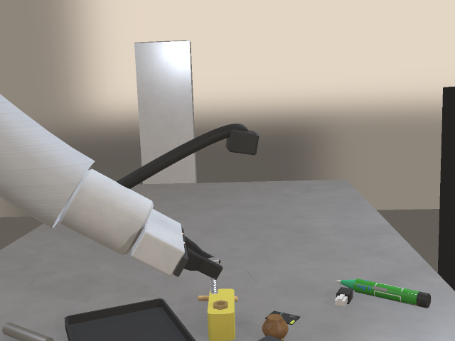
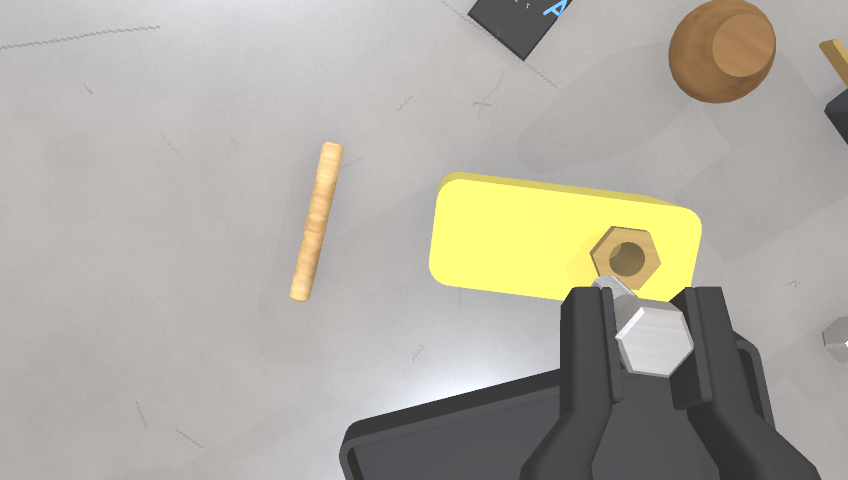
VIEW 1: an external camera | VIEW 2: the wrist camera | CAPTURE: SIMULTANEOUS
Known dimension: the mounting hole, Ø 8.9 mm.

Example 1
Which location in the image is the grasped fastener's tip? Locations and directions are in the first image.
(214, 293)
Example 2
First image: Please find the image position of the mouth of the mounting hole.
(220, 303)
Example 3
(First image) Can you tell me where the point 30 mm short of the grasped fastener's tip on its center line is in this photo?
(213, 265)
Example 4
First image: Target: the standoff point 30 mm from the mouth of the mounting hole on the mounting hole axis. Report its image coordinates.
(219, 276)
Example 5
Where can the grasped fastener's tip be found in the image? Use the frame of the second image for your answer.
(606, 290)
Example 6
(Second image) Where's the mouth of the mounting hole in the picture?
(627, 259)
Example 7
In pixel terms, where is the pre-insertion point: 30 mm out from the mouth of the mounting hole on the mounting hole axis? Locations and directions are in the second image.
(670, 290)
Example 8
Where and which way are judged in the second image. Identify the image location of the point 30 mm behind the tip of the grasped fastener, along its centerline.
(644, 330)
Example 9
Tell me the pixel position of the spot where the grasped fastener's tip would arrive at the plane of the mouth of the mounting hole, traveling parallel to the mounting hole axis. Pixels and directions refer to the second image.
(597, 280)
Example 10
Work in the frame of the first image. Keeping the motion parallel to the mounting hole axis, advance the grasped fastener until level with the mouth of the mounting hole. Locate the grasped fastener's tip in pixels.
(214, 301)
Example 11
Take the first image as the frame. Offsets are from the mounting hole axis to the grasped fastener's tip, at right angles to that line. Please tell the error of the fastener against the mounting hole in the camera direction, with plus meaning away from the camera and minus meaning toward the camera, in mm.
+6.7 mm
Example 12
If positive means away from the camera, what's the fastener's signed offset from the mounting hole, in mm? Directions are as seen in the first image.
+6.7 mm
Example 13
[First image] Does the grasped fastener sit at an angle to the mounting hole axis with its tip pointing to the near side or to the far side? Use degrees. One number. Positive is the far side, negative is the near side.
-1
